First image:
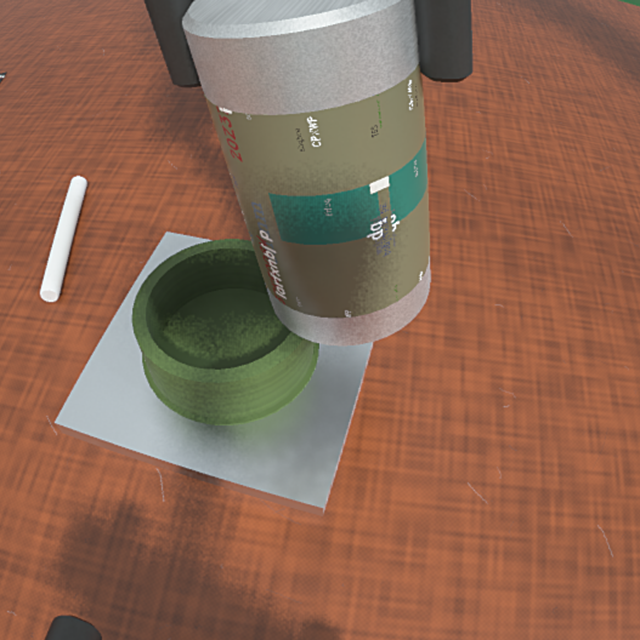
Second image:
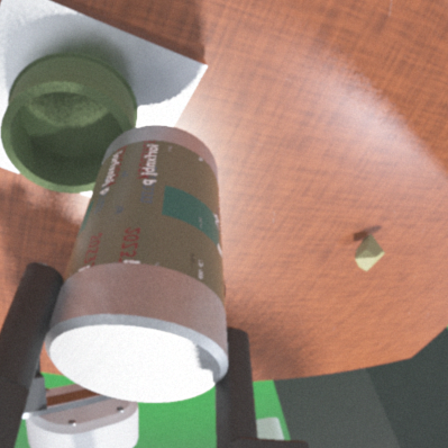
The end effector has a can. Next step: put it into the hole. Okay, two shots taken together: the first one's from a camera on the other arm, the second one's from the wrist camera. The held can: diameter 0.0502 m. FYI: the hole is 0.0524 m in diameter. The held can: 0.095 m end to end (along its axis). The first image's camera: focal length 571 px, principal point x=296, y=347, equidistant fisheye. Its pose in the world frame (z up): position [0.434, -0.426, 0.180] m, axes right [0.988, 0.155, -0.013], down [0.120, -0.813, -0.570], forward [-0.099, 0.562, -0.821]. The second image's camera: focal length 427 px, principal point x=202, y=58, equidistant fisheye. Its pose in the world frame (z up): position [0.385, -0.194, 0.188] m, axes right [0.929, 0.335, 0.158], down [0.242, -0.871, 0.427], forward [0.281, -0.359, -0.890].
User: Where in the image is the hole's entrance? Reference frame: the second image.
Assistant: x=66, y=142

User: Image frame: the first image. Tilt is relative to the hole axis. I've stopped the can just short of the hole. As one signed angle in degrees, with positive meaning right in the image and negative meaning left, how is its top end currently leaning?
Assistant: -10°

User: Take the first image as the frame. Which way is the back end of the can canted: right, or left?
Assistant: It's canted left.

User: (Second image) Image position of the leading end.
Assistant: x=160, y=171

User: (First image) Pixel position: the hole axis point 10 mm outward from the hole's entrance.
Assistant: x=218, y=284

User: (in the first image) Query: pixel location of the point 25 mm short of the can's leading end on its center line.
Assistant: x=340, y=226

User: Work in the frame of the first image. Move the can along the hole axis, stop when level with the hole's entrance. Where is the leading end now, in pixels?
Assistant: x=348, y=309

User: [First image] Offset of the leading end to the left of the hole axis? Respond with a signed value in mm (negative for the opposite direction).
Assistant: -41.7

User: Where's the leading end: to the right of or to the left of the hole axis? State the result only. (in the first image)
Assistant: Right

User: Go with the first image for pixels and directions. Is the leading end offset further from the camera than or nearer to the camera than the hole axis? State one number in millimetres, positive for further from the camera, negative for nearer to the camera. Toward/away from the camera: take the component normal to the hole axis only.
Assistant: -5.0

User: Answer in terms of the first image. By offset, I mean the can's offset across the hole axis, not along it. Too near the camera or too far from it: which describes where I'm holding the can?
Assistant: Too near the camera.

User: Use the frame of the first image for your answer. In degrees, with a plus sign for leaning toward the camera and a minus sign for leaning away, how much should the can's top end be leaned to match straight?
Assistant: +4°

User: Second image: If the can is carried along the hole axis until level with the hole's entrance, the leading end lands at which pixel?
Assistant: x=158, y=155

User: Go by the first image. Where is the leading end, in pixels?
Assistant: x=350, y=286

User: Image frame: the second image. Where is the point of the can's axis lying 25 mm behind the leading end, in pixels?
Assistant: x=155, y=209

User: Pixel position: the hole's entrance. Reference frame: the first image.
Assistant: x=221, y=303

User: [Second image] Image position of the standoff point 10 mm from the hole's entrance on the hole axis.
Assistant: x=64, y=156

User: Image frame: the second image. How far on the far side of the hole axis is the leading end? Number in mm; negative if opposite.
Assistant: 5.2

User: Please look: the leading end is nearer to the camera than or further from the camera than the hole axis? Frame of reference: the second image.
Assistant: Further
